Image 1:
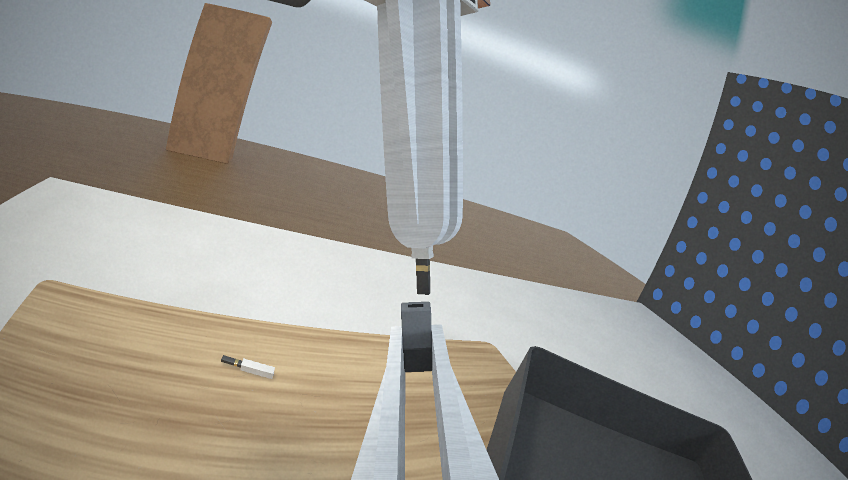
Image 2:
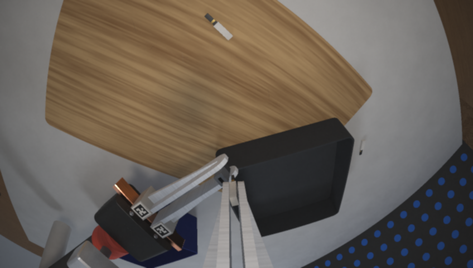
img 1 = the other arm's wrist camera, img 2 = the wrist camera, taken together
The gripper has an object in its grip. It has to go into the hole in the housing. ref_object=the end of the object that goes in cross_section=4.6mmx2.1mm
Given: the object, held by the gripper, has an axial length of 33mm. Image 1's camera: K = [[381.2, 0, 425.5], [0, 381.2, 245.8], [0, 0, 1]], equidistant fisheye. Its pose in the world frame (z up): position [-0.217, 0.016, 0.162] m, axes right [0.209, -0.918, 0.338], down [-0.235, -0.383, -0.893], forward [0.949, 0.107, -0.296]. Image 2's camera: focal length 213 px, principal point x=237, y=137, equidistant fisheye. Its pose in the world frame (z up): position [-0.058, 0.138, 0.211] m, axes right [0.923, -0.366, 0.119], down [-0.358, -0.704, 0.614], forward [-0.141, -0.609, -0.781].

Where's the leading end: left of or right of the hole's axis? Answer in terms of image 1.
right
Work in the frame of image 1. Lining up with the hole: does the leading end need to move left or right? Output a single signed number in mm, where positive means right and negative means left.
-3
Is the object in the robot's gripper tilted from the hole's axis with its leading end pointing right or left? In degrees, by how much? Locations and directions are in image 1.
0°
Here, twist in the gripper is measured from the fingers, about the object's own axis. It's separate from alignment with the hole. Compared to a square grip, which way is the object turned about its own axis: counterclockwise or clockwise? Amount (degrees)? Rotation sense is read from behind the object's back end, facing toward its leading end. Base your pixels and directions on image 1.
Can't tell exactly from this view: probably between 3° counterclockwise and 40° counterclockwise. I'd look again from closer, or from another side.
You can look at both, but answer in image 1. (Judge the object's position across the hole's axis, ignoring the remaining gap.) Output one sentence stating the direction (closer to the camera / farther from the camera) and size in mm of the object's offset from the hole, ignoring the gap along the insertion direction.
The object is 9 mm farther from the camera.
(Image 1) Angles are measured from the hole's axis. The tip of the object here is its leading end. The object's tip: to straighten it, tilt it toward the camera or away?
Away, by 5°.
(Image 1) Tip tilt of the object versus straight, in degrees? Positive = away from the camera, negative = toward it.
-5°
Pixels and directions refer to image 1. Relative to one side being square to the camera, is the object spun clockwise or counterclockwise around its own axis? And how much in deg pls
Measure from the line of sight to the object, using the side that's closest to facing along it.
Unclear from this view: somewhere between 43° clockwise and 7° clockwise. A closer look or another angle would help.
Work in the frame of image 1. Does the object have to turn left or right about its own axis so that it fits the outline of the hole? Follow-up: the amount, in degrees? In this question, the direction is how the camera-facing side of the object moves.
Unclear from this view: somewhere between 0° and 37° right. A closer look or another angle would help.
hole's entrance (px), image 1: x=415, y=305
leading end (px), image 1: x=423, y=293
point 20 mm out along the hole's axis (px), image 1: x=413, y=247
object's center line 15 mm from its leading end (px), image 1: x=422, y=252
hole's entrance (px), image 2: x=221, y=180
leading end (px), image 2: x=233, y=177
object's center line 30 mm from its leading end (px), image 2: x=234, y=198
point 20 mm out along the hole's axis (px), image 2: x=218, y=194
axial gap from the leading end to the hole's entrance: 1 mm
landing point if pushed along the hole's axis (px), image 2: x=233, y=177
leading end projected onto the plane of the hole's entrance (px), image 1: x=423, y=295
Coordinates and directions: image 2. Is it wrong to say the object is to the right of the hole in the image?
No
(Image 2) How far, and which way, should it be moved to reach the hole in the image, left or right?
9 mm left
